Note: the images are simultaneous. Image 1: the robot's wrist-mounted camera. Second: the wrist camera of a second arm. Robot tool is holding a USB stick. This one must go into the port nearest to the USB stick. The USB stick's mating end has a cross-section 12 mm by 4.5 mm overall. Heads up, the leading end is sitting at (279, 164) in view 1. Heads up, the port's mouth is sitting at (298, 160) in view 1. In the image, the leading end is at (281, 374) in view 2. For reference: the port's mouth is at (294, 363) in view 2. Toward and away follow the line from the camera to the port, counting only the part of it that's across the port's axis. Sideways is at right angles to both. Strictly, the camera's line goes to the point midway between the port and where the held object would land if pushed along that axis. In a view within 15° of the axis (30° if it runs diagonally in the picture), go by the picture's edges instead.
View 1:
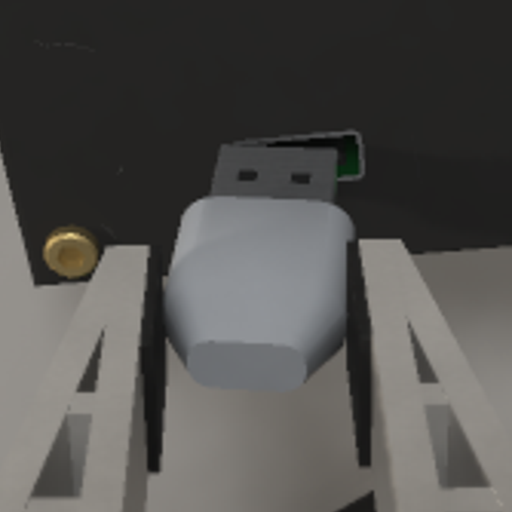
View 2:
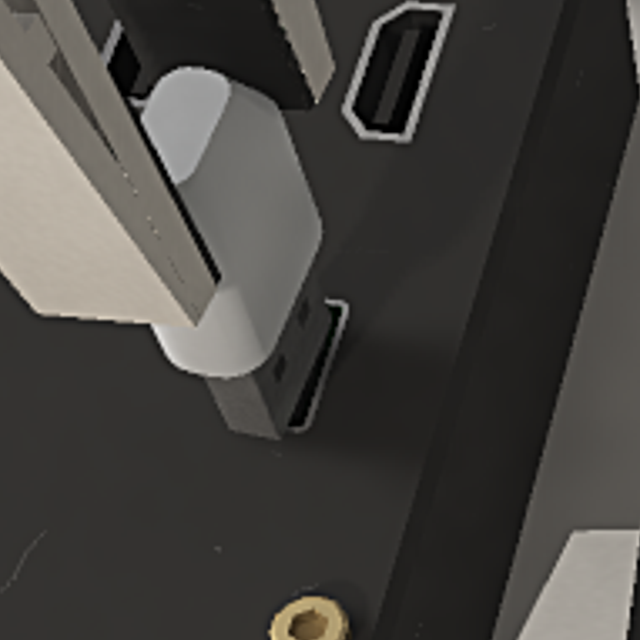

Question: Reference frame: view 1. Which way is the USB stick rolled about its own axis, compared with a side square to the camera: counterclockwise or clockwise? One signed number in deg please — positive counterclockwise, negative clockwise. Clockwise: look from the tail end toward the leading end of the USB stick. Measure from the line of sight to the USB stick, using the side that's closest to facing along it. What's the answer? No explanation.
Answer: 8
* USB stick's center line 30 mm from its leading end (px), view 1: (248, 353)
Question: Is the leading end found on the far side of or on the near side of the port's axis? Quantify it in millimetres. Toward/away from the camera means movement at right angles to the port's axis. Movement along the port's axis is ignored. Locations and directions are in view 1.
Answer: near side, 0.1 mm
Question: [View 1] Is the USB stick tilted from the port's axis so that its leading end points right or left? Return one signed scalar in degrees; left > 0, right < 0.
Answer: -4
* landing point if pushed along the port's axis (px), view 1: (279, 159)
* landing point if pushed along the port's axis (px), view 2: (284, 381)
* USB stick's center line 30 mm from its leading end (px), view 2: (182, 142)
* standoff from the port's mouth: 0.9 mm
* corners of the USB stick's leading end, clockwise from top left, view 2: (282, 308), (334, 319), (281, 442), (228, 430)
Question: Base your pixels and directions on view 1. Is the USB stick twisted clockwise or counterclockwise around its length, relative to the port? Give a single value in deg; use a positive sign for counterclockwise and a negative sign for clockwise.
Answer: -6
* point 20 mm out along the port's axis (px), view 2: (236, 199)
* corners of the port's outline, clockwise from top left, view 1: (234, 145), (356, 133), (361, 175), (240, 185)
